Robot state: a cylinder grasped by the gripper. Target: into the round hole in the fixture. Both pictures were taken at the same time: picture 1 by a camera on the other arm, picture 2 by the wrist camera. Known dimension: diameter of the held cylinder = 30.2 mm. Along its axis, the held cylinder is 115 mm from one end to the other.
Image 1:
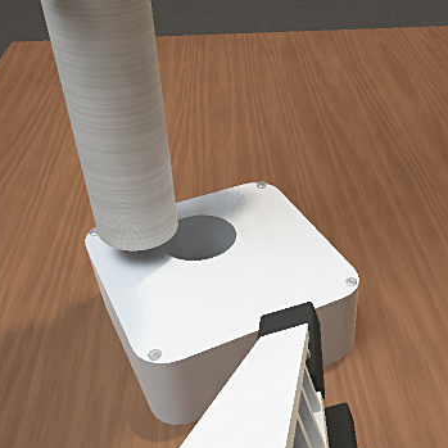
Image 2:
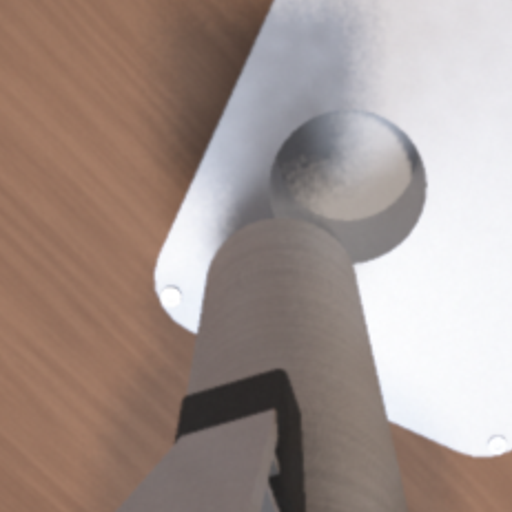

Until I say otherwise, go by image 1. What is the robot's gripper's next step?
Swing the cylinder's tail end 3° left, pivoting on its tip. Move the cylinder 22.0 mm right and 1.1 mm away from the camera. Then slide it straight in.
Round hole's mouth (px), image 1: [198, 236]
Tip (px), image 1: [138, 226]
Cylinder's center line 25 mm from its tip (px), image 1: [127, 169]
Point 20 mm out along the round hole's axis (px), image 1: [191, 194]
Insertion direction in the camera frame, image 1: [-0.01, 0.73, 0.69]
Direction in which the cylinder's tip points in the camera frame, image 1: [-0.07, 0.71, 0.70]
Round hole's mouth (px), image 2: [347, 189]
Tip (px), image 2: [281, 292]
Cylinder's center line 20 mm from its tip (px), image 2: [282, 328]
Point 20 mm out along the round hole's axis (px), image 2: [348, 218]
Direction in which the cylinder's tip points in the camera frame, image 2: [-0.03, -0.42, 0.91]
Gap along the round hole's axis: 10.4 mm
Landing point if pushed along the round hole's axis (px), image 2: [283, 274]
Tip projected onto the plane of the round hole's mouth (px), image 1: [143, 247]

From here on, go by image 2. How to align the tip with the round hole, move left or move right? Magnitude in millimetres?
11.6 mm right

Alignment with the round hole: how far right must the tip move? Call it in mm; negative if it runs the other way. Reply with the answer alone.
11.6

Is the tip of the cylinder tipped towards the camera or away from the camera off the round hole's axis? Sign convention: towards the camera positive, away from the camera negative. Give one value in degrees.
-1

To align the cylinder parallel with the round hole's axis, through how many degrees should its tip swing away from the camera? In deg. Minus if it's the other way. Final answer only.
-1
